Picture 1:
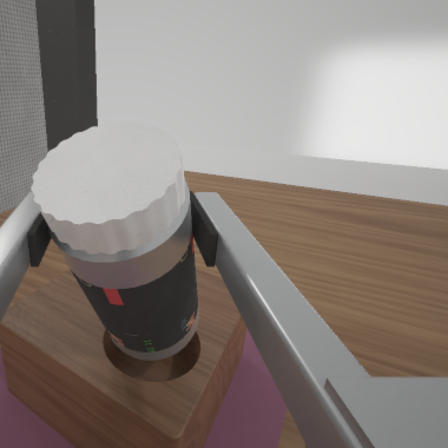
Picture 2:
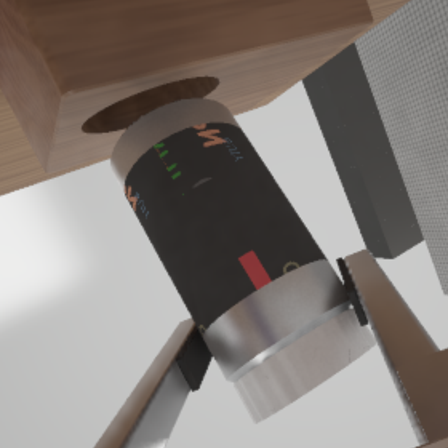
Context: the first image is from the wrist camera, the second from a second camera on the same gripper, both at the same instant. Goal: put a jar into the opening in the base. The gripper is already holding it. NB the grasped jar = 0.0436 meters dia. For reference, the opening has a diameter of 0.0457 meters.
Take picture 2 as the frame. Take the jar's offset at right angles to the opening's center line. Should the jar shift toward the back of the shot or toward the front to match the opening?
Toward the front
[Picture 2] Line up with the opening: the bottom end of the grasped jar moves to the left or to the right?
Left
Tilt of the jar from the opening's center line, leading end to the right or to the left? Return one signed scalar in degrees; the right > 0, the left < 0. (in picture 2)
-5
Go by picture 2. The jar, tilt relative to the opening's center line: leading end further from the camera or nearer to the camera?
Further
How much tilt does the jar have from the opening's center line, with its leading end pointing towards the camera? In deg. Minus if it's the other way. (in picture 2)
-27
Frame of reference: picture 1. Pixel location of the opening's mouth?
[151, 339]
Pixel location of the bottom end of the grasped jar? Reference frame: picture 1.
[151, 312]
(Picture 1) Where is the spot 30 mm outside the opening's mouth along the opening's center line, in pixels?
[153, 285]
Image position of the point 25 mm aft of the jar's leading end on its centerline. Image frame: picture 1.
[142, 285]
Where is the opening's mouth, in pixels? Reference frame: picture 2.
[153, 106]
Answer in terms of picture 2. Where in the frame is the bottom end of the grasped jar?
[173, 142]
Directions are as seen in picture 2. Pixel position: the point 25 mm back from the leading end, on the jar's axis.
[208, 201]
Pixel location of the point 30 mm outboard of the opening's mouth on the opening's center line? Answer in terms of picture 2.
[193, 192]
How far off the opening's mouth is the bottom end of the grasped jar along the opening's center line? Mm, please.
12.1 mm
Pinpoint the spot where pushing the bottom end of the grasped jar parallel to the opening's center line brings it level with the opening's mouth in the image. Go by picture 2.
[157, 107]
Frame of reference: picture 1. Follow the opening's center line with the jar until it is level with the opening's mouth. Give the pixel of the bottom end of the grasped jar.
[150, 332]
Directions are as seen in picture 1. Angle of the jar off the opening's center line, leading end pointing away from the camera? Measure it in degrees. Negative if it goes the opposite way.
26
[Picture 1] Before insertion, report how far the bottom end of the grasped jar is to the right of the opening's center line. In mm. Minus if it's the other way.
-0.4
